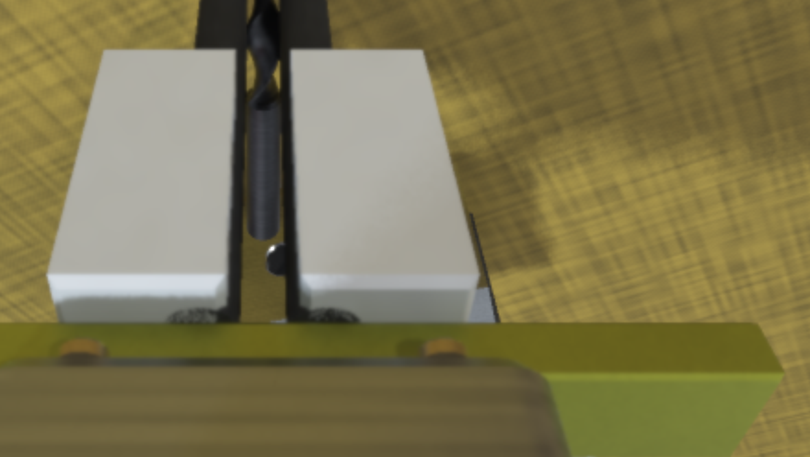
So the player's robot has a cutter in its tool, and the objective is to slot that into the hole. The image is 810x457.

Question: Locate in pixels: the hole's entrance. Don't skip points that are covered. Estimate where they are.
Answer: [282, 258]

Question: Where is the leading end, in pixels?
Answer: [263, 228]

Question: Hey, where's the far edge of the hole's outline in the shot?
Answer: [276, 245]

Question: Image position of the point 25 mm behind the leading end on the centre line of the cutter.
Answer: [263, 144]

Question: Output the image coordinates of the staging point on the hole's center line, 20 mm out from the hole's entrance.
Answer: [258, 202]

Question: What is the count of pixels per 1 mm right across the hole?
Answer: 4.5

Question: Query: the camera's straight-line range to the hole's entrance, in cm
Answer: 19.0 cm

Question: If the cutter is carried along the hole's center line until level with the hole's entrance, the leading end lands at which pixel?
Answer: [281, 269]

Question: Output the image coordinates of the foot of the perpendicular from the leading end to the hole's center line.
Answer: [264, 217]

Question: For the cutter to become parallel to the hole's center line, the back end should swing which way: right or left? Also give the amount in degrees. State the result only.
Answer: left, 15°

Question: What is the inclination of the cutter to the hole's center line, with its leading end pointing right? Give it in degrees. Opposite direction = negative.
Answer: -15

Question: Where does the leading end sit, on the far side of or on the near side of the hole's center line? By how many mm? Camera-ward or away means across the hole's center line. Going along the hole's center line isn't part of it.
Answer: near side, 2.4 mm

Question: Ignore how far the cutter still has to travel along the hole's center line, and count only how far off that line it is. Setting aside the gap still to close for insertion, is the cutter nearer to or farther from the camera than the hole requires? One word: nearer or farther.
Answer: nearer

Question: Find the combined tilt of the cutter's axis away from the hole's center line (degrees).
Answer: 16°
